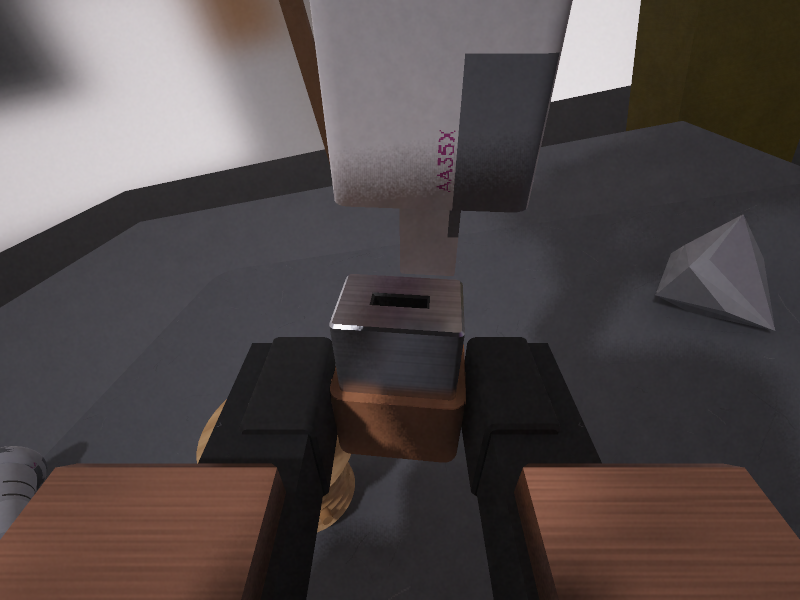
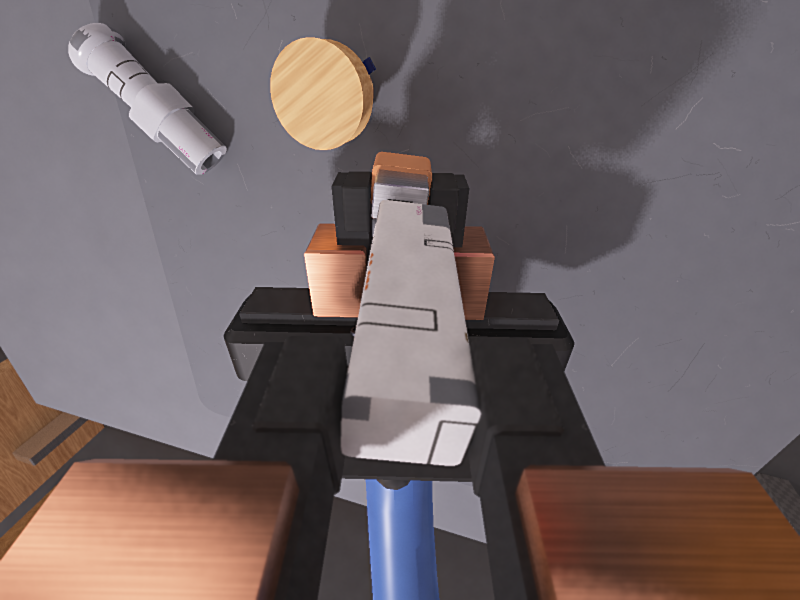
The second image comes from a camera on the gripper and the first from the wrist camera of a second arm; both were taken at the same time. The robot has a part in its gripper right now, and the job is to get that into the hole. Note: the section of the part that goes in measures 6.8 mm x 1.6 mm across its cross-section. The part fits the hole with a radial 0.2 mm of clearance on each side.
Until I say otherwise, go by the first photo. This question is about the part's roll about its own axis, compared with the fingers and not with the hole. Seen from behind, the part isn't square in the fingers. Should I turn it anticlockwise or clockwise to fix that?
anticlockwise
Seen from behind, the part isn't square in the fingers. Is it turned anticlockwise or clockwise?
clockwise
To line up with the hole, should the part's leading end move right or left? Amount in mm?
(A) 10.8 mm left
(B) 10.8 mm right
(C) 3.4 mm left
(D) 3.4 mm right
C
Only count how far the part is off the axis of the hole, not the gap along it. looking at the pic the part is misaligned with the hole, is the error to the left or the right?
to the right
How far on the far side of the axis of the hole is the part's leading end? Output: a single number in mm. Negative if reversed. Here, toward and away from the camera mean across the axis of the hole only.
+0.2
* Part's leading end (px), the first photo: (427, 271)
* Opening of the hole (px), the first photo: (400, 300)
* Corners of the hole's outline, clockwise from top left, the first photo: (374, 293), (427, 297), (426, 307), (372, 303)
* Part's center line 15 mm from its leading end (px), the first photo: (432, 149)
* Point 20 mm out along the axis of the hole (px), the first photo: (399, 145)
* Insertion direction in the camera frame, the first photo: [0.00, 0.78, 0.63]
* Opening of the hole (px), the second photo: (399, 204)
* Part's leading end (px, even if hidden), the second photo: (410, 210)
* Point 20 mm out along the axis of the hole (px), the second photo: (397, 234)
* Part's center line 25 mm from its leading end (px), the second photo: (409, 252)
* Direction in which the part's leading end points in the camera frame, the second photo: [0.03, -0.60, 0.80]
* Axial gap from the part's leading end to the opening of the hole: 4.6 mm
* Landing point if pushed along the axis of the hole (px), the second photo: (410, 204)
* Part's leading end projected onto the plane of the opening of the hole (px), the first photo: (425, 299)
